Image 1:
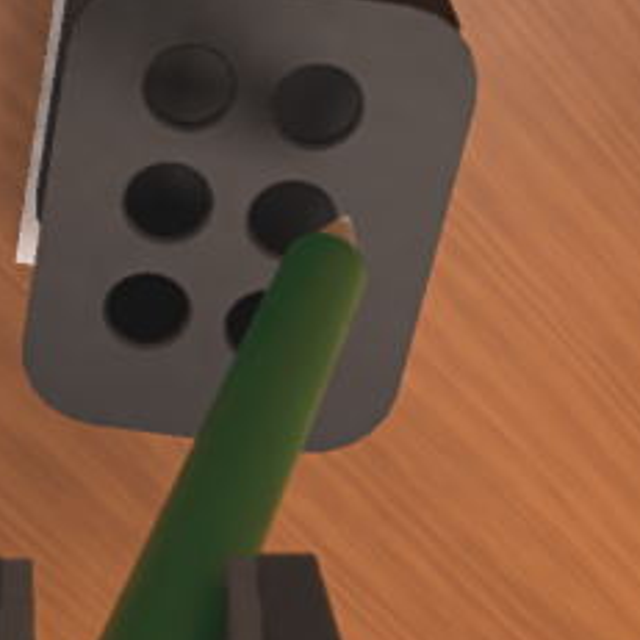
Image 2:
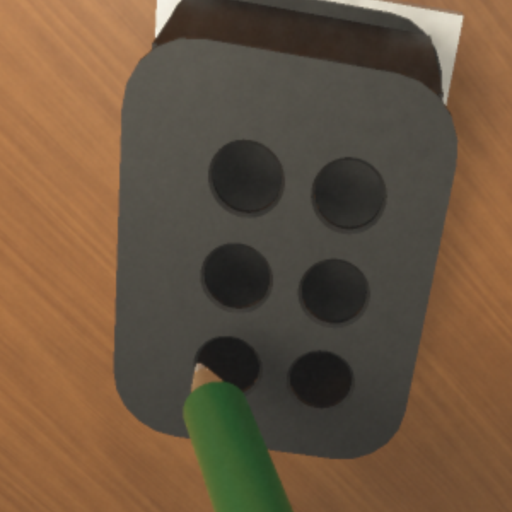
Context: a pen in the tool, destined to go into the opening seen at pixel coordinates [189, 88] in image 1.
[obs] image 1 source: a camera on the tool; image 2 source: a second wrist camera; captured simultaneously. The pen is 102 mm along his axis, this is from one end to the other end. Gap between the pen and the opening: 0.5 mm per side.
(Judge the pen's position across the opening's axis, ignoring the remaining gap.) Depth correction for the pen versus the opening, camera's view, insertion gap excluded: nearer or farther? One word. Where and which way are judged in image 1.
nearer

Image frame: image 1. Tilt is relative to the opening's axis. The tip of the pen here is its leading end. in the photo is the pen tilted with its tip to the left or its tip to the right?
right

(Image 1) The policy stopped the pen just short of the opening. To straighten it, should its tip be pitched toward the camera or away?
Its tip should be pitched toward the camera.

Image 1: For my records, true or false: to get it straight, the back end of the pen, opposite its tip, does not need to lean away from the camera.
False

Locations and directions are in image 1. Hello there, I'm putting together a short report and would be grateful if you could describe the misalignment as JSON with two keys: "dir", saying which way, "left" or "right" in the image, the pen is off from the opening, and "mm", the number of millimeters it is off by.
{"dir": "right", "mm": 15.1}

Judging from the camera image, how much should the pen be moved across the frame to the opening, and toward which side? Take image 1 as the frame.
15.1 mm toward the left

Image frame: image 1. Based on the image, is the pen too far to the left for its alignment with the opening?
No
